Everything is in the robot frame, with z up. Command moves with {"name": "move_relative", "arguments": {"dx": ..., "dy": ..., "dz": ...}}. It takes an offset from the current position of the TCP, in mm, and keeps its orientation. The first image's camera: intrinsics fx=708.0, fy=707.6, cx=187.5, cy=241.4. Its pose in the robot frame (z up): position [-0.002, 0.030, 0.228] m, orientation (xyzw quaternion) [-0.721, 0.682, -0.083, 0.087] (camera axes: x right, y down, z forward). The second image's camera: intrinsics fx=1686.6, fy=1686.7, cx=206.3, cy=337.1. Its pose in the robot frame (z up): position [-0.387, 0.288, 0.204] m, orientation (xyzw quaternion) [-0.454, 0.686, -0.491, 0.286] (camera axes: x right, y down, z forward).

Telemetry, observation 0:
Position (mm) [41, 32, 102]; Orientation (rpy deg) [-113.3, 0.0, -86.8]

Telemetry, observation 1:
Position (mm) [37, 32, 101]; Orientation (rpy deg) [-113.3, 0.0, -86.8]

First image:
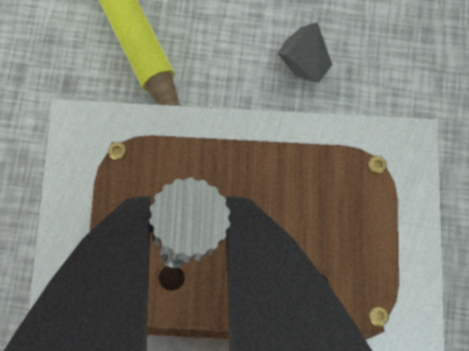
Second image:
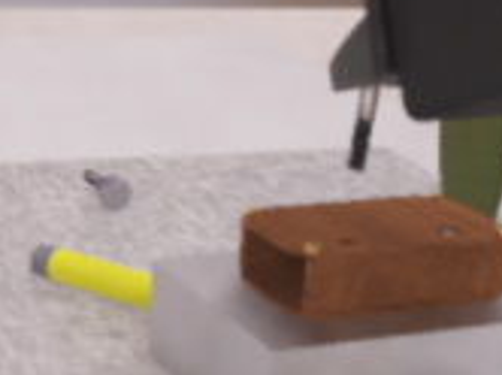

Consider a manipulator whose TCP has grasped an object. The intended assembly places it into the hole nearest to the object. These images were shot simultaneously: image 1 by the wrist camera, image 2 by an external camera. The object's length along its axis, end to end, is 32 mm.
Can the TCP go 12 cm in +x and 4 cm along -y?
{"name": "move_relative", "arguments": {"dx": 120, "dy": -40, "dz": 0}}
